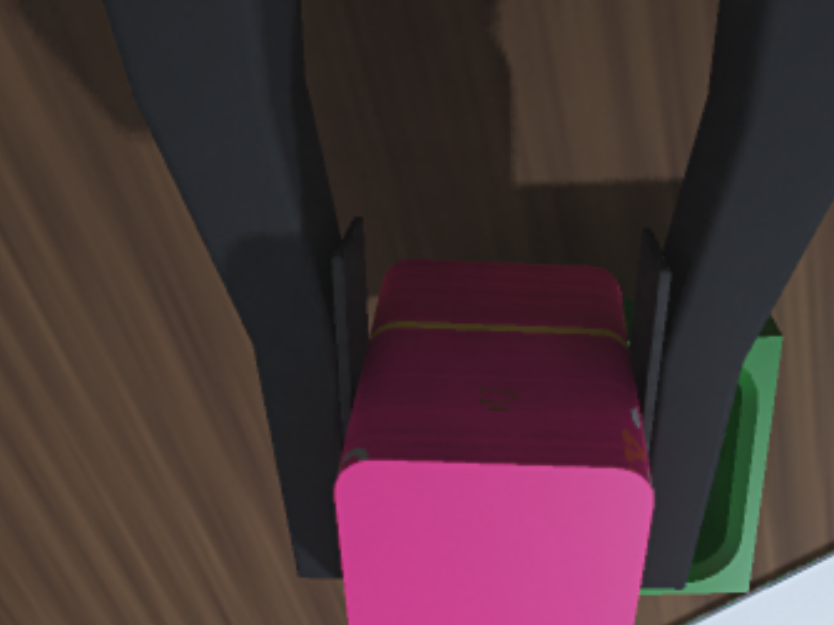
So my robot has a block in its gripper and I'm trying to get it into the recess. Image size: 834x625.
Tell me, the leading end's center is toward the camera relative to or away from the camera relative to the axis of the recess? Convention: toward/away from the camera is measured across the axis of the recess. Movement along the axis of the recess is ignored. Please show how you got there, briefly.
Leading end at (499, 370), recess at (618, 479)
Gap along the axis ≈ 3.0 mm
Pushed straight in, it lands at (499, 360)
Its miss has a component of 129.4 px toward the camera
Scale that way ≈ 7.15 px/mm
Offset = 129.4 / 7.15 = 18.1 mm
=> toward

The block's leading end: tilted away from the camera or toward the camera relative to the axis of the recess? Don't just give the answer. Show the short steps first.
Leading end at (499, 370)
30 mm back along its center line: (493, 528)
If it were straight, that would be at (494, 503)
The difference has a component of 26.0 px away from the camera
At about 8.89 px/mm, that's 26.0 / 8.89 = 2.9 mm
Its back end leans asin(2.9 / 30) = 6° that way, so its leading end points toward the camera
=> toward

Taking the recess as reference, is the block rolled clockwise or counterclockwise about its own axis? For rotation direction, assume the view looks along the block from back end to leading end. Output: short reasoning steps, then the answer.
Across its leading end, its midline runs from (386, 366) to (611, 374)
Matched to the recess, that would run from (386, 373) to (611, 367)
So it's rolled about 4° clockwise
=> clockwise

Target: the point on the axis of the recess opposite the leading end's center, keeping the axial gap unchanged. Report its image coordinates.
(620, 491)
